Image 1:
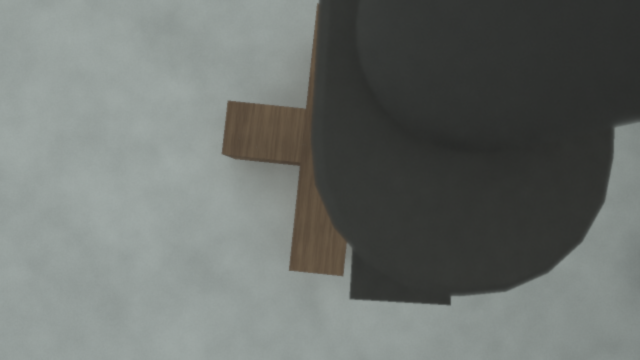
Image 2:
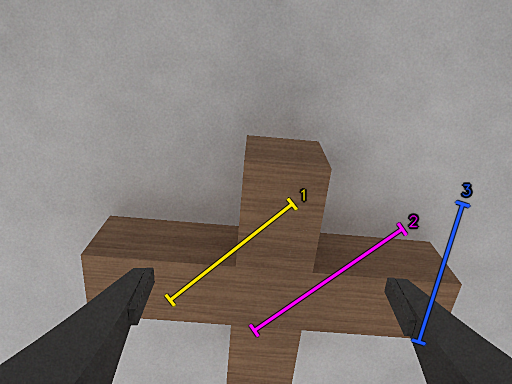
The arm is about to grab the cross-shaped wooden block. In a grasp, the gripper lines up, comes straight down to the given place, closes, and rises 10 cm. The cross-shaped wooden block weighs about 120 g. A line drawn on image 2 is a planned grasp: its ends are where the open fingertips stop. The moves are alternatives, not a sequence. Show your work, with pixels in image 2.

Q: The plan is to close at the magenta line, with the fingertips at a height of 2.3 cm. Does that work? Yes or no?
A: Open fingertips: (254, 330) and (402, 229)
Way in: a finger hits the cross-shaped wooden block at (254, 347).
Answer: No

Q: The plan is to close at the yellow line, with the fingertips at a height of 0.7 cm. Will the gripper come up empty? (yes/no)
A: Open fingertips: (170, 300) and (292, 204)
Way in: a finger hits the cross-shaped wooden block at (296, 225).
Answer: yes
